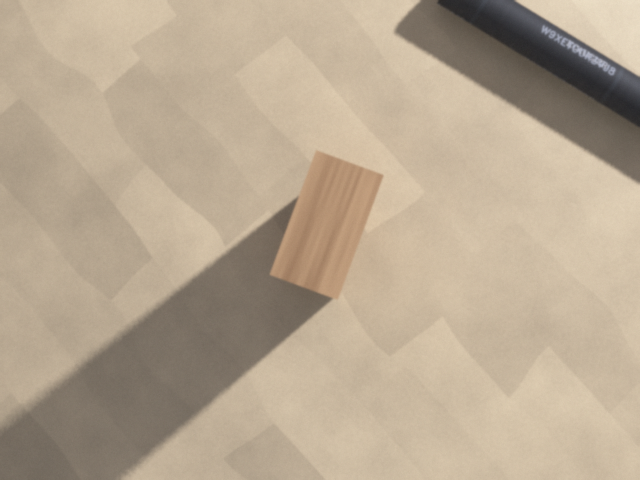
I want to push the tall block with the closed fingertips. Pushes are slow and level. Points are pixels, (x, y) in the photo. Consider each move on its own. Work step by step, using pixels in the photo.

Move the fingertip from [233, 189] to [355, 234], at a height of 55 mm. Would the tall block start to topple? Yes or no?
Center of mass: [326, 233]
The push is 55 mm up, and the edge of the base is 11 mm past the center of mass.
Tipping takes table friction over about 0.2, and most tables have more.
Answer: Yes

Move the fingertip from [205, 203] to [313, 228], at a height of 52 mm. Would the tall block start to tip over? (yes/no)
Center of mass: [326, 233]
The push is 52 mm up, and the edge of the base is 11 mm past the center of mass.
Tipping takes table friction over about 0.2, and most tables have more.
Answer: yes
